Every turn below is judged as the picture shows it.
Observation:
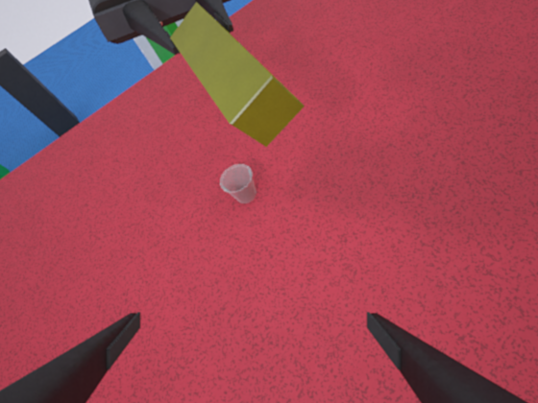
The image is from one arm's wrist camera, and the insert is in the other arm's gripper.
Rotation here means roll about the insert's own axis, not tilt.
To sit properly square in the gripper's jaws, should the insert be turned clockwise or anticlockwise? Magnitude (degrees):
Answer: 31° clockwise

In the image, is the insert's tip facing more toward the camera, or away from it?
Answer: toward
